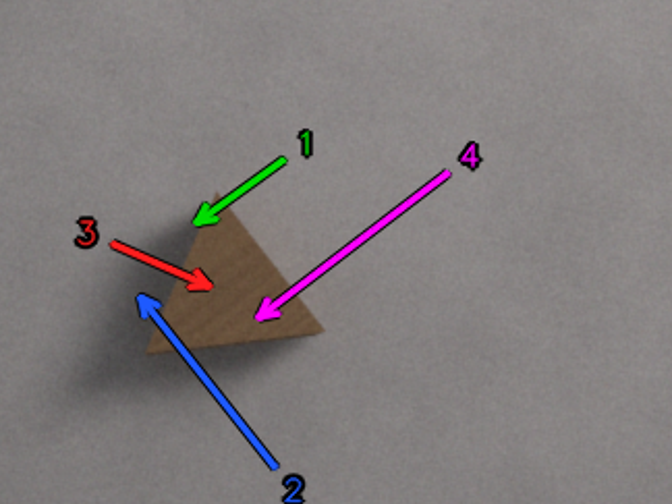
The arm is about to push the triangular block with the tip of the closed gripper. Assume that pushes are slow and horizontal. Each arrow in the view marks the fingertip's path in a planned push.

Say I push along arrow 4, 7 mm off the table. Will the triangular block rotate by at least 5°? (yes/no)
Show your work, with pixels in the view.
The push goes from (446, 173) to (259, 317).
In the view, it goes mostly left.
The center of mass is at (227, 293).
The push's line passes below the center of mass.
Pushing left, below the center of mass, turns it clockwise.
Answer: yes
